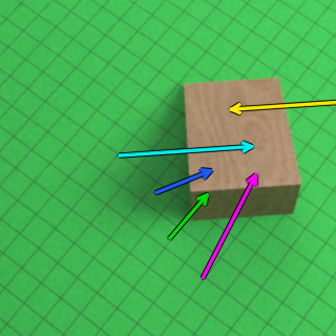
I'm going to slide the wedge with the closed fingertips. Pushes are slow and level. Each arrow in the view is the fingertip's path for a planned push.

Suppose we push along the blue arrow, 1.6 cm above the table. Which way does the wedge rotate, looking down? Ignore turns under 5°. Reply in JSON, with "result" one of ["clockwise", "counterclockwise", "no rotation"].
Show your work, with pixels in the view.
The push goes from [156, 192] to [210, 170].
In the view, it goes mostly right.
The center of mass is at [239, 157].
The push's line passes through the center of mass.
Pushing right, through the center of mass, slides it with almost no turn.
Answer: {"result": "no rotation"}
